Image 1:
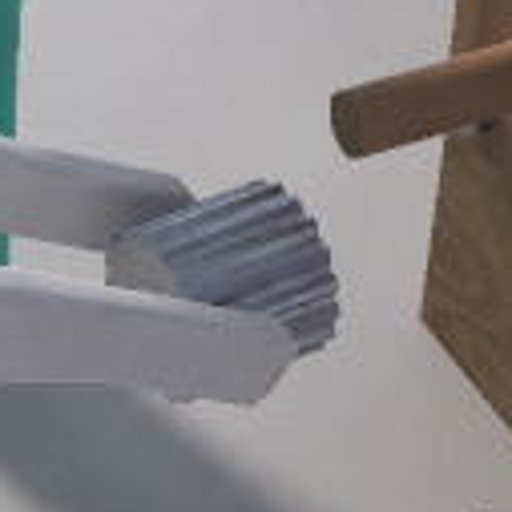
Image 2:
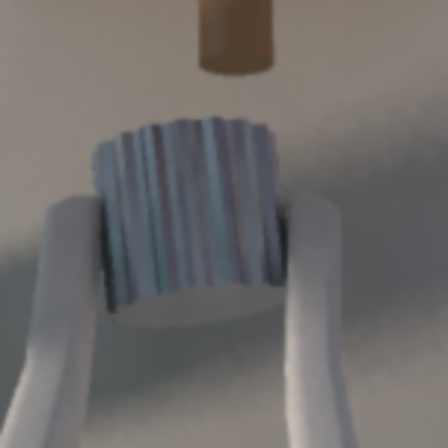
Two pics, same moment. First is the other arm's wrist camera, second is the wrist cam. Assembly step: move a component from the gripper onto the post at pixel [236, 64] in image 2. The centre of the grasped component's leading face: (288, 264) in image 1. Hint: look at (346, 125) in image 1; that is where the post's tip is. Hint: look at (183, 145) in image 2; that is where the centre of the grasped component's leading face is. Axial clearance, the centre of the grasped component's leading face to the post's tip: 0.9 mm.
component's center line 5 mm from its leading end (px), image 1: (239, 283)
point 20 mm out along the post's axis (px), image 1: (121, 190)
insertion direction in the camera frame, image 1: [0.93, -0.29, 0.22]
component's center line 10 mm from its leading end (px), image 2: (196, 261)
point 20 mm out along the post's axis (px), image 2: (242, 326)
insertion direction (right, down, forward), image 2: [-0.03, -0.95, 0.31]
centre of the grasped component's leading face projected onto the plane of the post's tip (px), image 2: (183, 134)
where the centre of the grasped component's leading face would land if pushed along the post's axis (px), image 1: (298, 261)
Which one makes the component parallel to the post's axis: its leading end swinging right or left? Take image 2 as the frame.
right
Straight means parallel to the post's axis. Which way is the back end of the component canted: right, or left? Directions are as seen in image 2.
It's canted right.
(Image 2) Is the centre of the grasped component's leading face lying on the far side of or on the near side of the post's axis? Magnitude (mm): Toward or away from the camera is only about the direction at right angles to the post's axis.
18.8 mm to the far side
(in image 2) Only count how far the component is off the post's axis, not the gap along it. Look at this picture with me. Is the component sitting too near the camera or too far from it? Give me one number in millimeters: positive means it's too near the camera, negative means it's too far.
-18.8 mm
